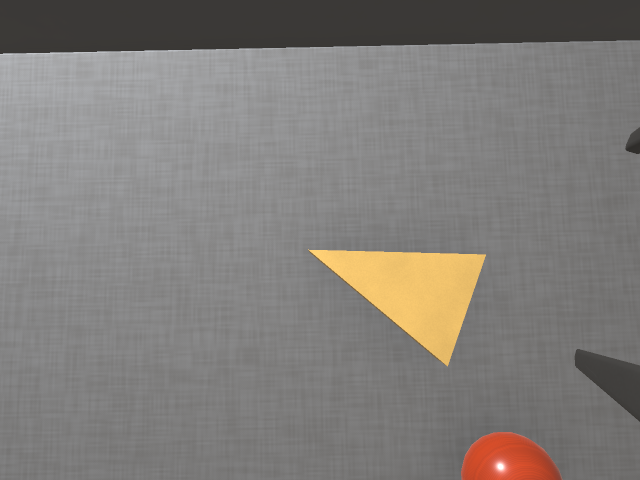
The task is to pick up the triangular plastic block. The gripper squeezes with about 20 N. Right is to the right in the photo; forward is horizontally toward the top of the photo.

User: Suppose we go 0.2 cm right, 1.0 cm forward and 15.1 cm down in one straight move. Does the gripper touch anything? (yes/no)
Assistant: yes
